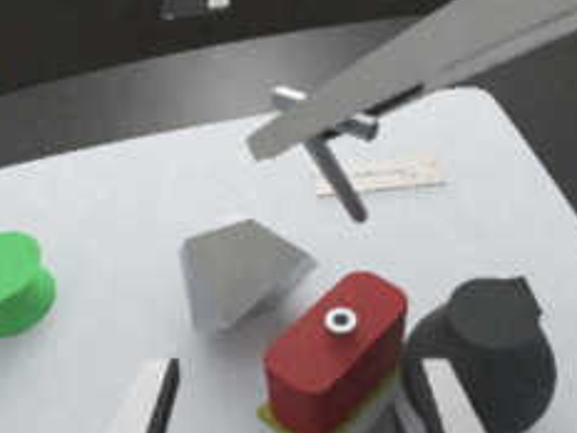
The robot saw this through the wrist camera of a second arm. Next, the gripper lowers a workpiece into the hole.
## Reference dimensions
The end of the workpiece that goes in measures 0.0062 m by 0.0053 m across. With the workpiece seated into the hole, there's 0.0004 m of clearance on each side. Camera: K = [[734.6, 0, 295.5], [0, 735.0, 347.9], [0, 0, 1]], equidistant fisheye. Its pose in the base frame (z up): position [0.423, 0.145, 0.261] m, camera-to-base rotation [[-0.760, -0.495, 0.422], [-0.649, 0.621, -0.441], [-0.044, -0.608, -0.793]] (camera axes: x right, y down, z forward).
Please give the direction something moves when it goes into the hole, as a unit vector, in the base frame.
[0.00, 0.00, -1.00]
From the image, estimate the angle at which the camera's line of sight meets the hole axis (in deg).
40°
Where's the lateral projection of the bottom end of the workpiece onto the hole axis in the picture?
x=341, y=240
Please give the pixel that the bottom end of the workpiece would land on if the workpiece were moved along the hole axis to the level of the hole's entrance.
x=358, y=296
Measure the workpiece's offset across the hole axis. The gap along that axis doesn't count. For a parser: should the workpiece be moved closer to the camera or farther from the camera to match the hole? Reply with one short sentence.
It should be moved closer to the camera.
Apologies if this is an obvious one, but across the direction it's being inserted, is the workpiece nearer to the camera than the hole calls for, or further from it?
further
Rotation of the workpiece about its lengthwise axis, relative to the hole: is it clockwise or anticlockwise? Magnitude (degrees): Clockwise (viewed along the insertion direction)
Can't tell exactly from this view: somewhere between 30° clockwise and 17° anticlockwise. A closer look or another angle would help.
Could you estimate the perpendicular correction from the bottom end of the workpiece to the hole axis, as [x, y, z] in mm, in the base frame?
[-2.0, 13.3, 0.0]
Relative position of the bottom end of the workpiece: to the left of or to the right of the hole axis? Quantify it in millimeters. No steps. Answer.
Right, 6 mm
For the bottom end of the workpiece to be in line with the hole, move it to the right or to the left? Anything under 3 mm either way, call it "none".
Left
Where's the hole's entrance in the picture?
x=340, y=319
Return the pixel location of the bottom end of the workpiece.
x=360, y=216
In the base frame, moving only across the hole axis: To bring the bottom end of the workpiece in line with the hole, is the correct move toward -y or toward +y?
+y
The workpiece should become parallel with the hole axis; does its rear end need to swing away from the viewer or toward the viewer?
Away
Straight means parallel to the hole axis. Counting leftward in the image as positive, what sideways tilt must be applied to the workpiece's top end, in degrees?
-15°
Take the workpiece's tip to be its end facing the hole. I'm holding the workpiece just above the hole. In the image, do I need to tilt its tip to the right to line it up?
No
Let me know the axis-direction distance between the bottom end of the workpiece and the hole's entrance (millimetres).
42 mm
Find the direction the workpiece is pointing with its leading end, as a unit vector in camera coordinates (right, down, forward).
[0.33, 0.25, 0.91]
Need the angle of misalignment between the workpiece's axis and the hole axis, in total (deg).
27°
